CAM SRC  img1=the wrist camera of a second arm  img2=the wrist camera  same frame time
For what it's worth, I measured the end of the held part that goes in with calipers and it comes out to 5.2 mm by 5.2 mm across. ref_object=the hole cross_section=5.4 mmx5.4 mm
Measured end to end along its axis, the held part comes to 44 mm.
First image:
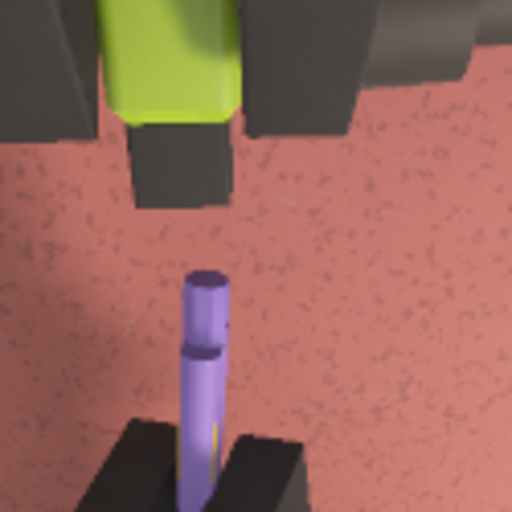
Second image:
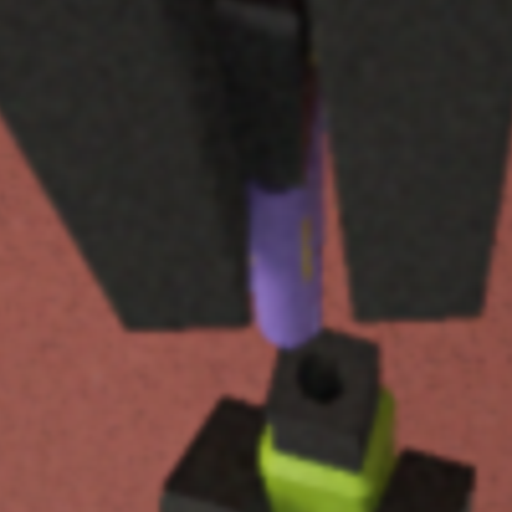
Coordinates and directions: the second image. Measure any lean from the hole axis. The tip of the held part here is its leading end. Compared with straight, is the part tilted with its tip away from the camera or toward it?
It's tilted with its tip away from the camera.
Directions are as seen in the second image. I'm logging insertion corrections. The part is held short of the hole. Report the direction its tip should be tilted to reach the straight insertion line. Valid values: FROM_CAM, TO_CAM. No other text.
TO_CAM
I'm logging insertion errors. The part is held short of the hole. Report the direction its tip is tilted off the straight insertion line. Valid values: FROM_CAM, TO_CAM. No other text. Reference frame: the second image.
FROM_CAM
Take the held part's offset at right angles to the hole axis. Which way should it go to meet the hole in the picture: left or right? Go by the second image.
Right
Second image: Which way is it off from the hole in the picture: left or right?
Left
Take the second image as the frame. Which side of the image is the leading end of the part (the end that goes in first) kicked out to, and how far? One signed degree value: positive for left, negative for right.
2.3°
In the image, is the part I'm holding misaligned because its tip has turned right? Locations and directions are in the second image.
No
